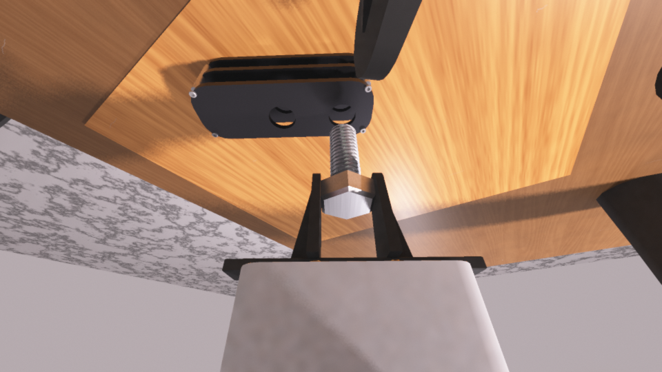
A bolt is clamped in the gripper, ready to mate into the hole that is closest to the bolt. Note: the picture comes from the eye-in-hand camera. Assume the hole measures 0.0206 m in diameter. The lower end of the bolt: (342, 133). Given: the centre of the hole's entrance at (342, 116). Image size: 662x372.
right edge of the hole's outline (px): (355, 115)
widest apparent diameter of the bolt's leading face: 24 px
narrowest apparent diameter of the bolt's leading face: 19 px
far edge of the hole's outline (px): (342, 127)
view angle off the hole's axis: 37°
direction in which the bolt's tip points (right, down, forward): [-0.01, -0.82, 0.58]
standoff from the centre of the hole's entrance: 14 mm
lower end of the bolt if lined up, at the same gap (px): (342, 128)
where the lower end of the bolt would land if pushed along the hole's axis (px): (341, 121)

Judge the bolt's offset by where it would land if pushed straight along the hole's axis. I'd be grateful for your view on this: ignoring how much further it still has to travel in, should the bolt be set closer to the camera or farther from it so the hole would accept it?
closer
